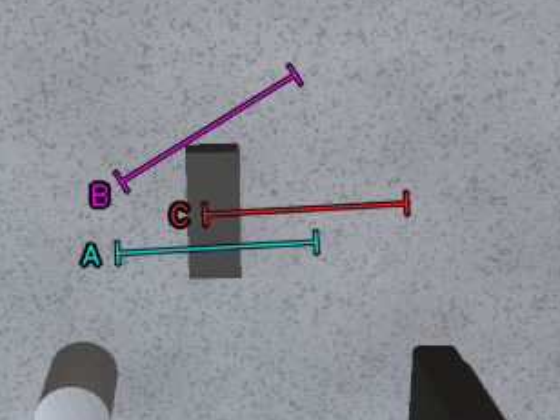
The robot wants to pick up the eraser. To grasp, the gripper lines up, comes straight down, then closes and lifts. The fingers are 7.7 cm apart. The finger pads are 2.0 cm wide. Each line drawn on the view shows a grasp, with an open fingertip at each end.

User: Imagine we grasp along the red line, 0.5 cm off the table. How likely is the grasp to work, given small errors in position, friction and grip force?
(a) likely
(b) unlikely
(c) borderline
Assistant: b
